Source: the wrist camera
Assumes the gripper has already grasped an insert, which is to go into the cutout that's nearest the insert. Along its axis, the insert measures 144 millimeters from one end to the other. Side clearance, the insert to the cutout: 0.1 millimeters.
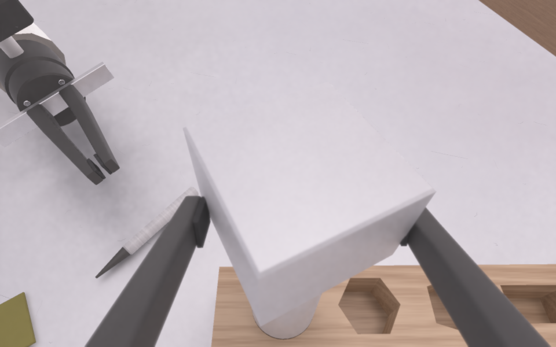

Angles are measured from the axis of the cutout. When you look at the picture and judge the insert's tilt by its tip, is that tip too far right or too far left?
The tip is too far left.
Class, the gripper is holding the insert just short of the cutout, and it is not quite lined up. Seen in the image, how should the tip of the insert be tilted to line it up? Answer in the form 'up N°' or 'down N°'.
up 2°
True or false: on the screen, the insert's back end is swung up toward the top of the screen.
True
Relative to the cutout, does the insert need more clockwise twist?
Yes.
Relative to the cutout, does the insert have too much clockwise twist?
No.
